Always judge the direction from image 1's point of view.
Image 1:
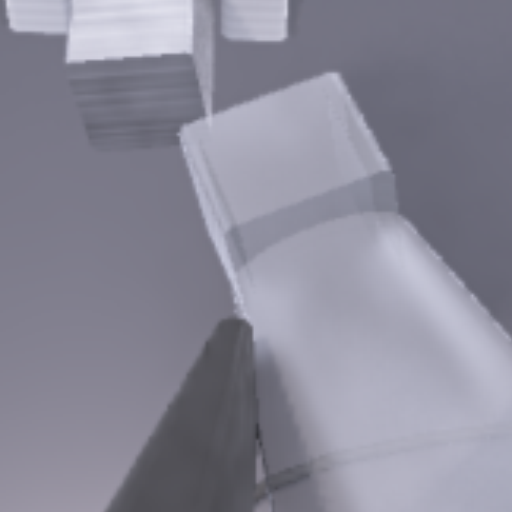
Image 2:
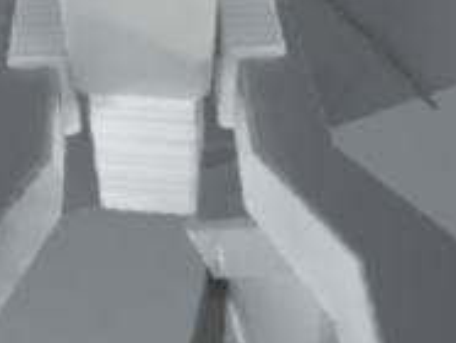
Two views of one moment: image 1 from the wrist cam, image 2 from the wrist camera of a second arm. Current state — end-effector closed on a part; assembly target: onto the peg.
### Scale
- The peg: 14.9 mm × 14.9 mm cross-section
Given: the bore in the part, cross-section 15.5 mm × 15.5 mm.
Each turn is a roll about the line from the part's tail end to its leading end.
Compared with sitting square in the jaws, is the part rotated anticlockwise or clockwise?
anticlockwise

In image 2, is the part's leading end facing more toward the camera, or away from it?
toward
